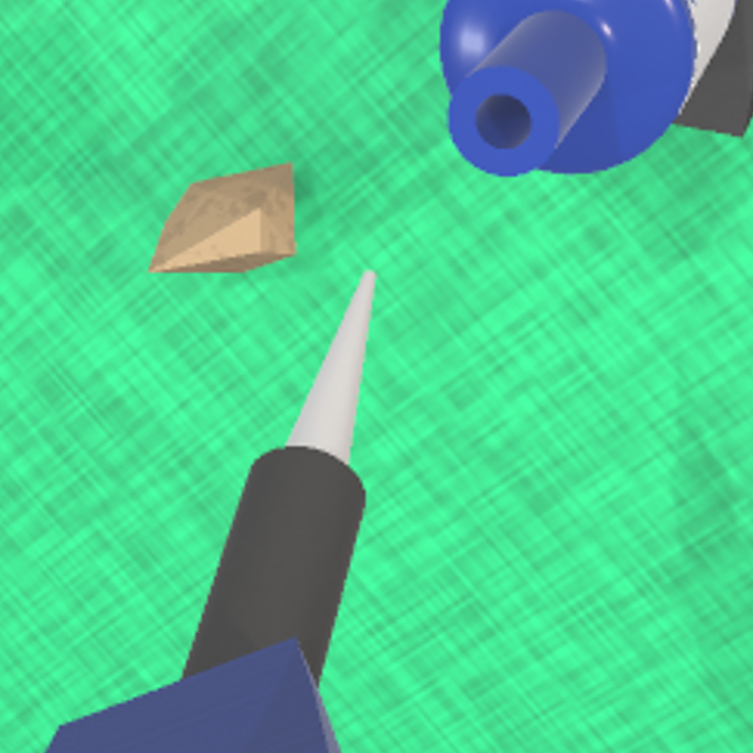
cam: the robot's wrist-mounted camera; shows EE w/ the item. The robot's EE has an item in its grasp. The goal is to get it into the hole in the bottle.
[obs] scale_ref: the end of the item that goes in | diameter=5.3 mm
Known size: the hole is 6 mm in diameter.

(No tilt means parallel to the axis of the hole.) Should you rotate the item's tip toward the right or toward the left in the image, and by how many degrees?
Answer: Toward the right, 6.4°

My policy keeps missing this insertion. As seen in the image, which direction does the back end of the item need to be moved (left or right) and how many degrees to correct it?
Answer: Left, 6.4 degrees

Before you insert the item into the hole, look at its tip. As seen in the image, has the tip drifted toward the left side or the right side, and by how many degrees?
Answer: The left side, 6.4 degrees

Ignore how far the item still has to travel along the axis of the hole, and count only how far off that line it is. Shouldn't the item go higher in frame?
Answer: Yes

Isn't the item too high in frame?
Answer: No

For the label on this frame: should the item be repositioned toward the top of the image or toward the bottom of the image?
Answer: Top

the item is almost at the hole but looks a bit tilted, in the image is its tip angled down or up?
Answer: its tip is angled up.

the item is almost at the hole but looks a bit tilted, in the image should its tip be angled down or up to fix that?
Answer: its tip should be angled down.

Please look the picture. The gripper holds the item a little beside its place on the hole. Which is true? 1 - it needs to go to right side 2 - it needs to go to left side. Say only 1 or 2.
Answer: 1

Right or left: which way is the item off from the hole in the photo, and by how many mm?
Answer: Left, 0.6 mm
